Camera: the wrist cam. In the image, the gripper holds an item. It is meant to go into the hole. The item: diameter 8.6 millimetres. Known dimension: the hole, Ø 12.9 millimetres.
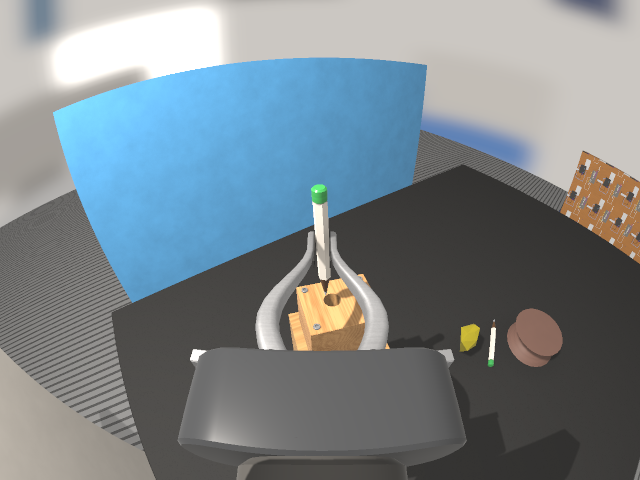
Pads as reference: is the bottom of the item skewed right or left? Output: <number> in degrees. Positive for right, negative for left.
+2.8
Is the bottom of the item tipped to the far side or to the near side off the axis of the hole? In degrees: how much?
far side, 1.4 deg
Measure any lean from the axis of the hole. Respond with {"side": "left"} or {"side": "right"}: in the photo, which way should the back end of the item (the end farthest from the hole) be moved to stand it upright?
{"side": "right"}
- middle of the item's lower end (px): (325, 294)
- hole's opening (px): (332, 299)
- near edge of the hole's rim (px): (332, 306)
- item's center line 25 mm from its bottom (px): (324, 270)
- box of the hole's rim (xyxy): [323, 293, 340, 306]
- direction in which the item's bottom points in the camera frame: [0.05, 0.79, 0.61]
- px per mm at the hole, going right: 1.4
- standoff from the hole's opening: 5.4 mm
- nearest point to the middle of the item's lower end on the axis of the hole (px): (332, 295)
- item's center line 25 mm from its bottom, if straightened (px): (326, 269)
